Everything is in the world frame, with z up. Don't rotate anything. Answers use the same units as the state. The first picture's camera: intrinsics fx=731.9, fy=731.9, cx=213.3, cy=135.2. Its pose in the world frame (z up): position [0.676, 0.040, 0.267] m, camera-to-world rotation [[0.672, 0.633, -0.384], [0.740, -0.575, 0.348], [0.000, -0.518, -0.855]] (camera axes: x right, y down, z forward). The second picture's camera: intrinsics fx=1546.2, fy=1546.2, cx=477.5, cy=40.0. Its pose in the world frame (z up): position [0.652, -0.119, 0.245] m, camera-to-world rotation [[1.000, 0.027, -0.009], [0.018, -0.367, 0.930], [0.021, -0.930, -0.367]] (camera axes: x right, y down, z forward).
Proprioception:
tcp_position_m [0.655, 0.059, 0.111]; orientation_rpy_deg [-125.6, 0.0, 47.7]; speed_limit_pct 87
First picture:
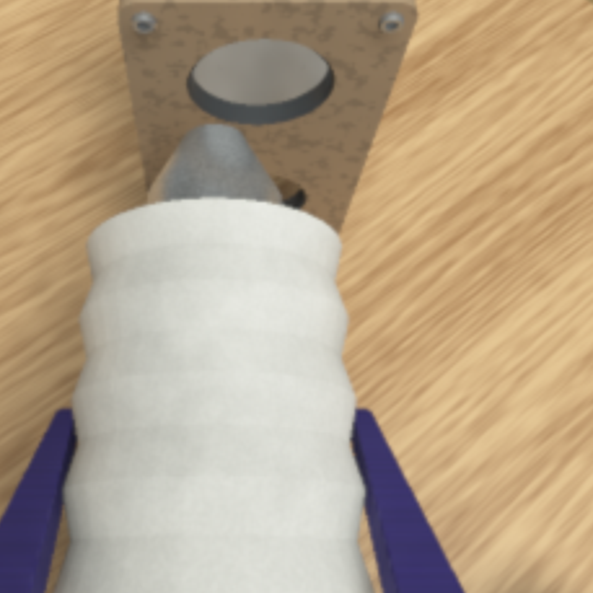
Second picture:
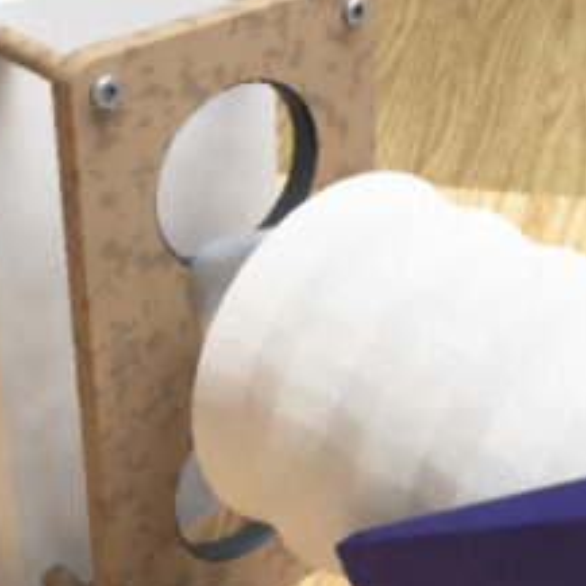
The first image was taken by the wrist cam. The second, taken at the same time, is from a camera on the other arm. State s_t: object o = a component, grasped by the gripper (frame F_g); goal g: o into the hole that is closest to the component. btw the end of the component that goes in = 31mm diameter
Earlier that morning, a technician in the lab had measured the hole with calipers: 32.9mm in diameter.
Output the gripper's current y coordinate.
0.059
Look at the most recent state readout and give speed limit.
87%
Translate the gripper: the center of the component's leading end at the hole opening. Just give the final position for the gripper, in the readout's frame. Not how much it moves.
[0.656, 0.072, 0.123]
